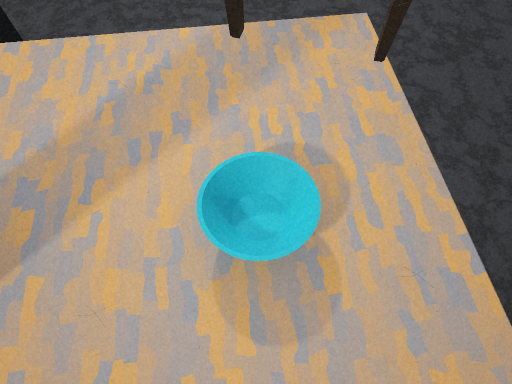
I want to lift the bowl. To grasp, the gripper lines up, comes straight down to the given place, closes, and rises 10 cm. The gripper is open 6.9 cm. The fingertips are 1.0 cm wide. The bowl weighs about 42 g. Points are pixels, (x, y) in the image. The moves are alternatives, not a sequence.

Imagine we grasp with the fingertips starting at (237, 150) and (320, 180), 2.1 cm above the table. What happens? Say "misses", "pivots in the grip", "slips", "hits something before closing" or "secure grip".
slips

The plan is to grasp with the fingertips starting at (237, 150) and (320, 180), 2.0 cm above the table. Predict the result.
A finger catches its edge, and pushes it aside.
